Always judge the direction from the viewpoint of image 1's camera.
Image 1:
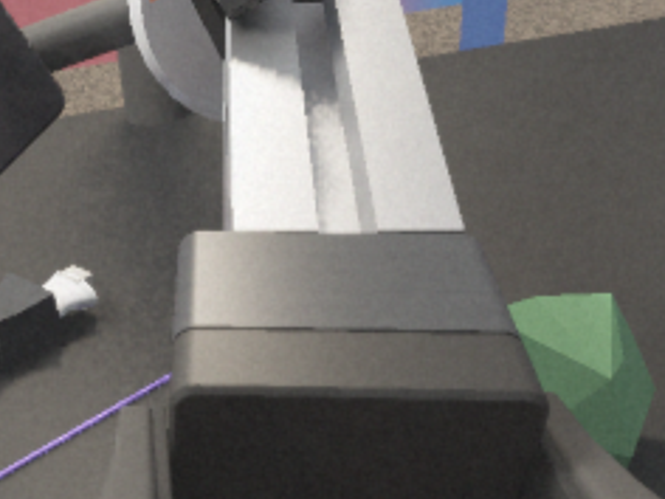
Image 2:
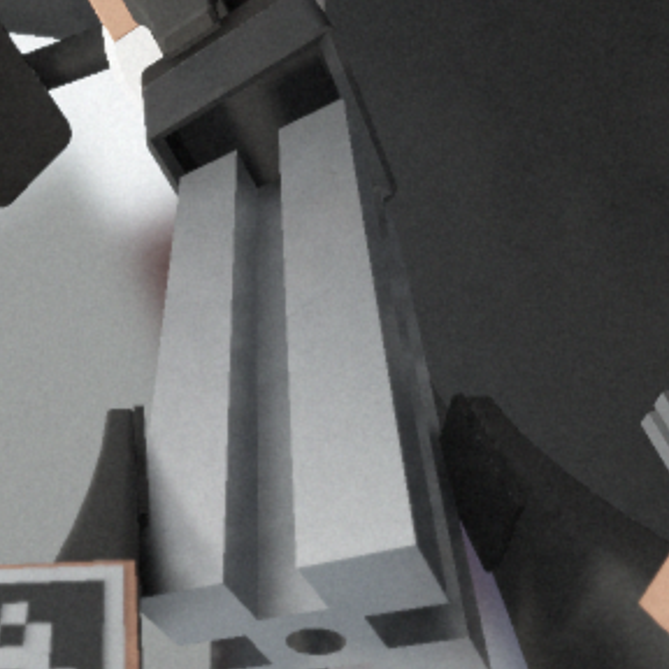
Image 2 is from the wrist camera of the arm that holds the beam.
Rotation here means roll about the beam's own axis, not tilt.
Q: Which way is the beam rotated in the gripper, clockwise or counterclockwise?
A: Clockwise
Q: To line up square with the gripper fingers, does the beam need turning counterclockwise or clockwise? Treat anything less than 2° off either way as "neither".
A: Counterclockwise
